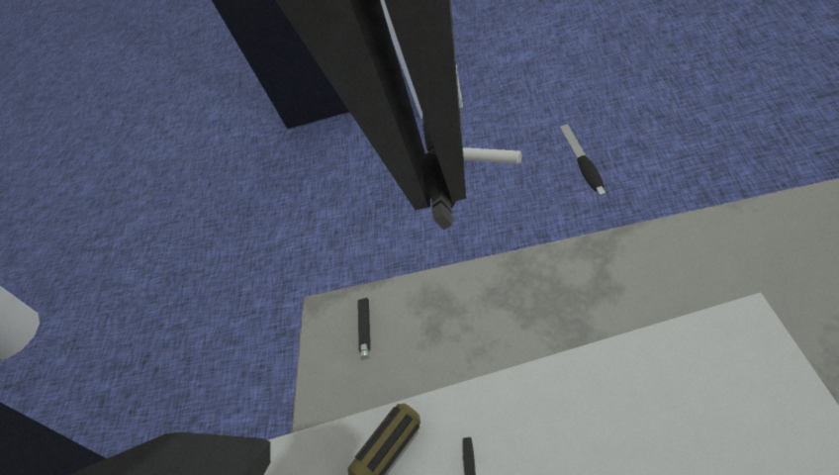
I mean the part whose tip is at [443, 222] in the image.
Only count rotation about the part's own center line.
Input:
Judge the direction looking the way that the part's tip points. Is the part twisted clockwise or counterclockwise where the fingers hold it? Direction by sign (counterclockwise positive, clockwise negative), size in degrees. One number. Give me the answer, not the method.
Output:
-22
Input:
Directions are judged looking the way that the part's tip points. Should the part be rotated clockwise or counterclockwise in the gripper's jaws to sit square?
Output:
counterclockwise
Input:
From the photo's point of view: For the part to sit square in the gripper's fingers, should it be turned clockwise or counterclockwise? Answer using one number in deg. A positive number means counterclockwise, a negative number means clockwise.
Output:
-22
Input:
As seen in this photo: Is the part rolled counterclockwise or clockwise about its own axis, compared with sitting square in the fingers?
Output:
counterclockwise
